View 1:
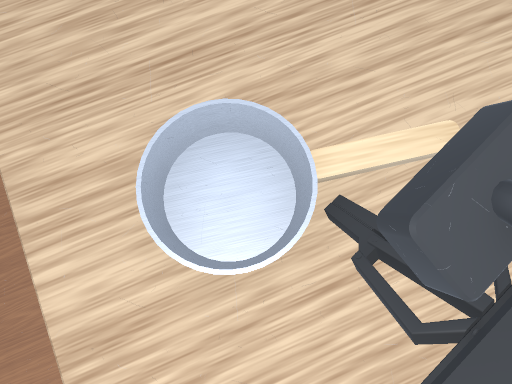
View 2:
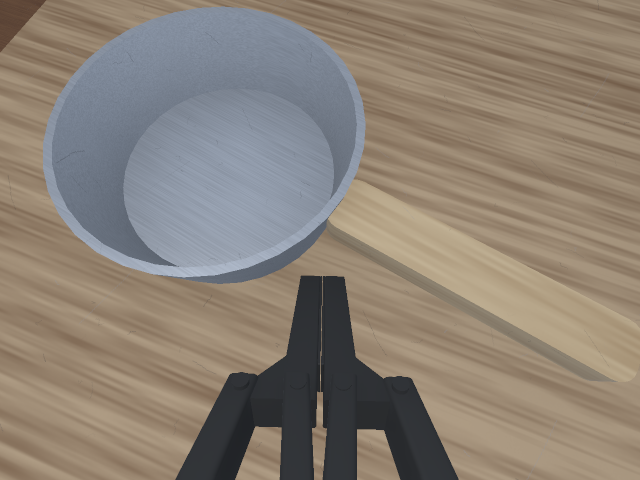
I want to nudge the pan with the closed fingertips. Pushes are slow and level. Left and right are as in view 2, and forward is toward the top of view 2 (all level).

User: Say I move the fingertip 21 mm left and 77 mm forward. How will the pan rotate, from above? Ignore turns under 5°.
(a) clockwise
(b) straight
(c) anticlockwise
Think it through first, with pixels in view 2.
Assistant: The push goes from (322, 289) to (274, 122).
In view 2, it goes mostly up.
The center of mass is at (239, 168). Projected to the push's height, it's at (234, 155).
The push's line passes right of the center of mass.
Pushing up, right of the center of mass, turns it counterclockwise.
Answer: c

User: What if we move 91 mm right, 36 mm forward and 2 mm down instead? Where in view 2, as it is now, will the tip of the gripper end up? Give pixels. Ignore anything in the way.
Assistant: (536, 207)
